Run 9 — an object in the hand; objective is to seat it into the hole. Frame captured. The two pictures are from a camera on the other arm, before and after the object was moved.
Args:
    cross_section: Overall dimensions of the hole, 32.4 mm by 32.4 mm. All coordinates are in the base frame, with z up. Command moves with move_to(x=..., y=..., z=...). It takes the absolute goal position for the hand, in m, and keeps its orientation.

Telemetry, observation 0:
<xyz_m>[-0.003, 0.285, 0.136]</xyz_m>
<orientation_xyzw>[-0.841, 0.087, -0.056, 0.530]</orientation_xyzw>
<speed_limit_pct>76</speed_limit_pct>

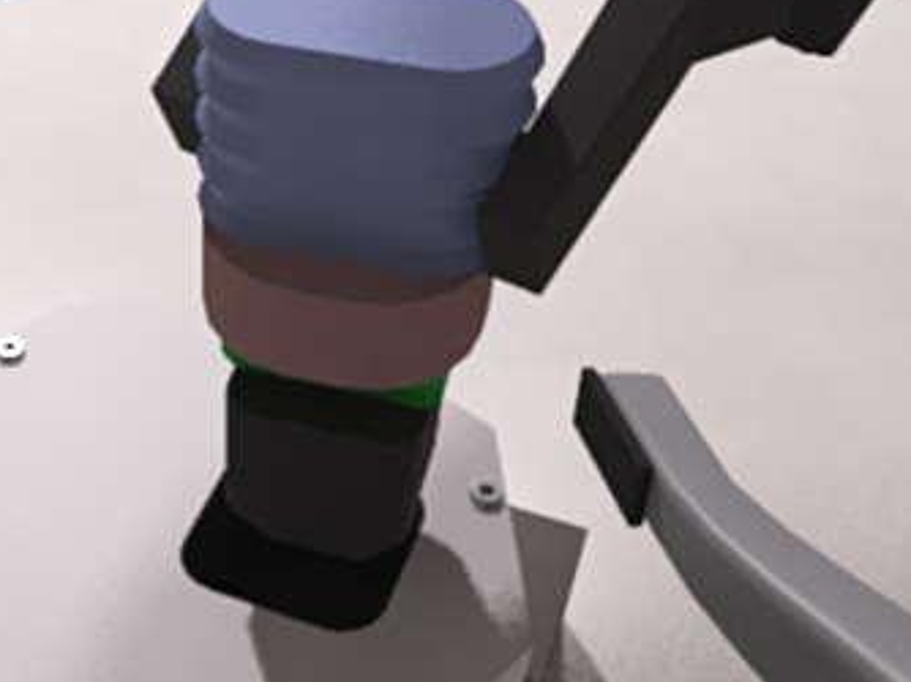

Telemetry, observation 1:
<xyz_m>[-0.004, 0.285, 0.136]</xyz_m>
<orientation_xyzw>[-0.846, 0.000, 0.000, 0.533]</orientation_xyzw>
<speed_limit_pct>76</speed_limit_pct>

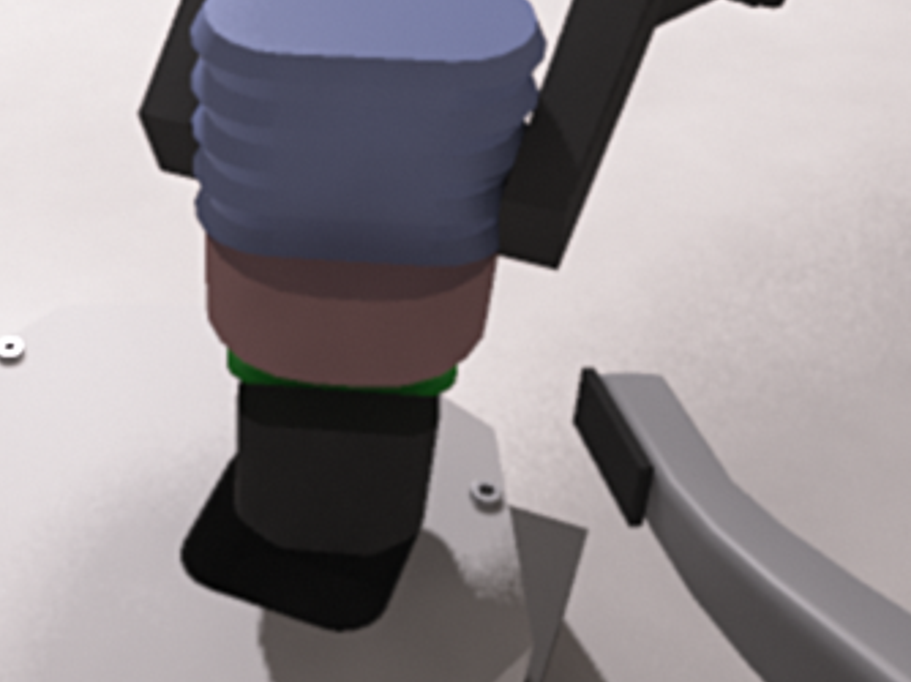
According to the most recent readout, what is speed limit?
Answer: 76%
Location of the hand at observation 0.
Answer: [-0.003, 0.285, 0.136]
